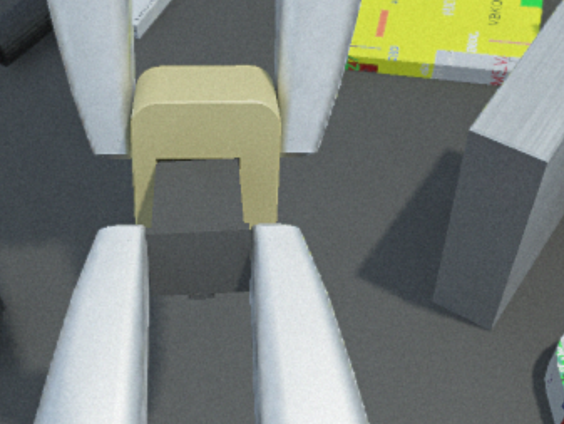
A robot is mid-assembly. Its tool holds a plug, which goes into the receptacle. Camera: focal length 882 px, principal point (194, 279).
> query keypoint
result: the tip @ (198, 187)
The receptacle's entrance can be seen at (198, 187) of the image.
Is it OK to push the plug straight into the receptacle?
Not yet. Roll the plug 3° clockwise, as seen from its back end. Then guide it straight in.
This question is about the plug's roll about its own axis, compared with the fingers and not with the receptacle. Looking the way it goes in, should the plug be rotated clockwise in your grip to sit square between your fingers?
Yes
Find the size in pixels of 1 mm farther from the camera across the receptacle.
5.0
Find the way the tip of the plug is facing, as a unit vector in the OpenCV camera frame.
[0.00, -0.57, 0.82]
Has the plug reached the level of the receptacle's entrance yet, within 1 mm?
Yes
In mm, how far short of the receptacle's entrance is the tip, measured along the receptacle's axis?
0.1 mm
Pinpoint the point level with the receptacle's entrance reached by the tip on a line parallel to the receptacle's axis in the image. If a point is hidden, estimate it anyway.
(198, 186)
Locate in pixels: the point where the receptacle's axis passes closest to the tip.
(198, 187)
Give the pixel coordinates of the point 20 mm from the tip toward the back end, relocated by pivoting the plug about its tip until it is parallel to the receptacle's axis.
(199, 248)
